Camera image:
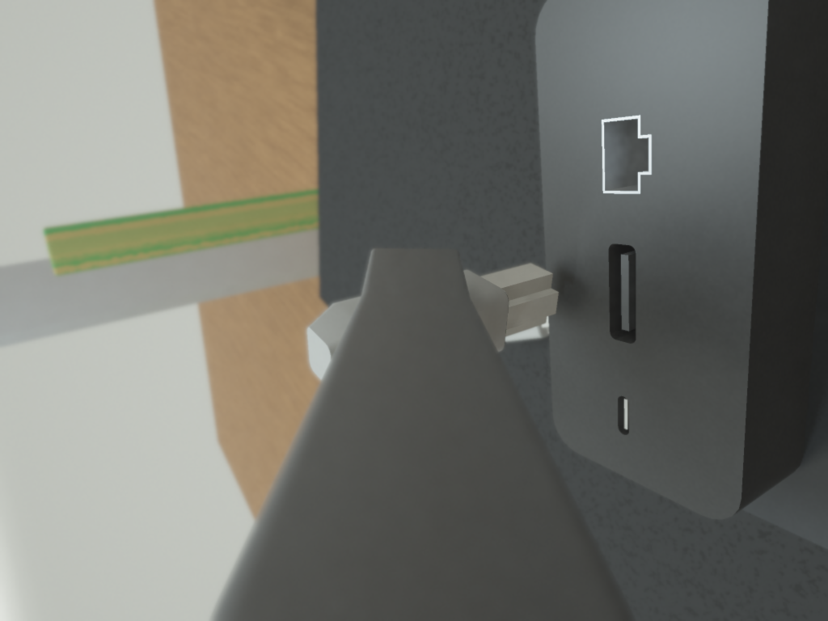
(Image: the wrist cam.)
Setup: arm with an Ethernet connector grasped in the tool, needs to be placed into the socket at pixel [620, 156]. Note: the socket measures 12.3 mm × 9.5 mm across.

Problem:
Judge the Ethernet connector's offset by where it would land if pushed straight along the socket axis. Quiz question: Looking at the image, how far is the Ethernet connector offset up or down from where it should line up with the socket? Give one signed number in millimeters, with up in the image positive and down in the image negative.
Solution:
-22.2 mm
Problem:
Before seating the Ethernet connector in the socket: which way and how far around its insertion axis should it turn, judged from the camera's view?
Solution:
counterclockwise 13°
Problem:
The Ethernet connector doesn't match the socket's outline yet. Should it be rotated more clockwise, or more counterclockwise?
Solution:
It should be rotated more counterclockwise.
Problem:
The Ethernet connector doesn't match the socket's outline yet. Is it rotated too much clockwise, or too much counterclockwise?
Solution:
It's rotated too much clockwise.
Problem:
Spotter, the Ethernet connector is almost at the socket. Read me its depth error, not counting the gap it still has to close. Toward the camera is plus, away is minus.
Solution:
-24.1 mm
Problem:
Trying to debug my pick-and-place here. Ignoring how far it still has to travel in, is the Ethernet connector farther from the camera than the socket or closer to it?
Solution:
Farther
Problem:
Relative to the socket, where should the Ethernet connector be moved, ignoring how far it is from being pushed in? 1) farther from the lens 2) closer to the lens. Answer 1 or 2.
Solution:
2
